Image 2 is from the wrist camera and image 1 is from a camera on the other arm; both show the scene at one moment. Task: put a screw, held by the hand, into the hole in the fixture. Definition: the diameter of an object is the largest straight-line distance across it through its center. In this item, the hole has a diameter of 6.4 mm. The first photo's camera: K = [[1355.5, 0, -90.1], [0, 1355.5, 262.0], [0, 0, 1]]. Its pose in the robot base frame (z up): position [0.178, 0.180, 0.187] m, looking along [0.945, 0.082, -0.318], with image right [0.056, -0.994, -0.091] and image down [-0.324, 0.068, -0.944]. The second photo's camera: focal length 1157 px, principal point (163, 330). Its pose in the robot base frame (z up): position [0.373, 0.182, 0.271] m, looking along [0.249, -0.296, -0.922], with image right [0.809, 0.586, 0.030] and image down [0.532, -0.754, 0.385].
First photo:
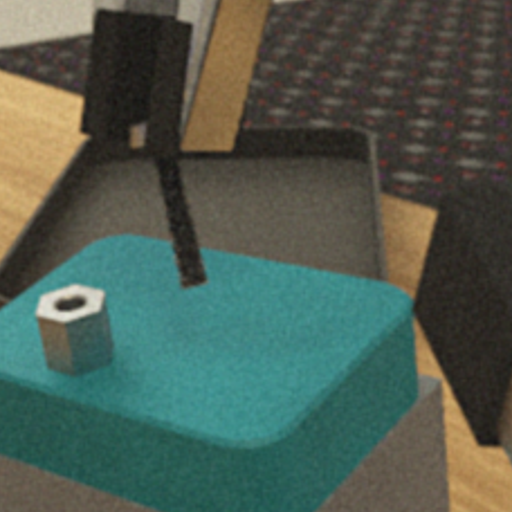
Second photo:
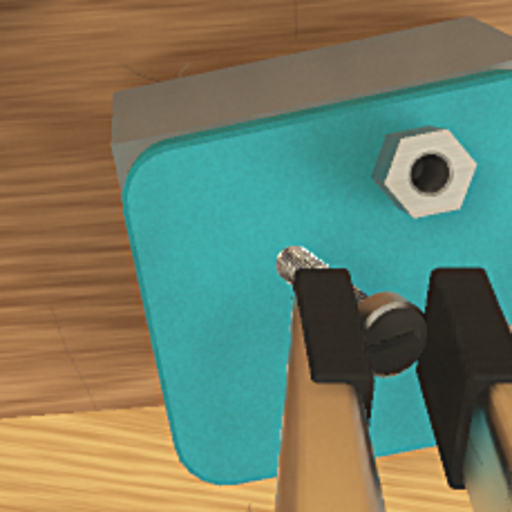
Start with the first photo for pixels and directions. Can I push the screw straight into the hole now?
No. Swing the screw's back end 3 degrees right and 22 degrees closer to the camera, pivoting on its leading end. Shift the screw 2.5 cm left and 1.0 cm farther from the camera. Then slide it straight in.

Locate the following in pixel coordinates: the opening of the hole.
(70, 303)

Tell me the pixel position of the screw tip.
(194, 285)

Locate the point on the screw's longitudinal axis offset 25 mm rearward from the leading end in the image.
(166, 161)

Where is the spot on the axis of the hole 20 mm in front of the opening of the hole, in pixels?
(53, 216)

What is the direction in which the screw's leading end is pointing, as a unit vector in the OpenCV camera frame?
[0.24, 0.97, 0.05]

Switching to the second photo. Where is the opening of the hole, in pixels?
(430, 174)

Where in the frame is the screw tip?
(291, 262)

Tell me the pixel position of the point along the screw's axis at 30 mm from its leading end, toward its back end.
(382, 331)

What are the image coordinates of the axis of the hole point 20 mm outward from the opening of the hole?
(460, 185)

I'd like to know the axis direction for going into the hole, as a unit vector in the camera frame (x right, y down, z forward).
[0.01, -0.21, 0.98]

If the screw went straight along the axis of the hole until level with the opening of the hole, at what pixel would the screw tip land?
(288, 257)

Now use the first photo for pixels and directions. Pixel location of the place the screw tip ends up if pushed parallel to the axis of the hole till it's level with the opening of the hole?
(197, 306)

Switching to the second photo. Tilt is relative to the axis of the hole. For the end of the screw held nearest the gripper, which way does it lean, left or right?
right

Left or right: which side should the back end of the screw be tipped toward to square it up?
Left

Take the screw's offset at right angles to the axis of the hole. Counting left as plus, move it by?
-23 mm

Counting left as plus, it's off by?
23 mm
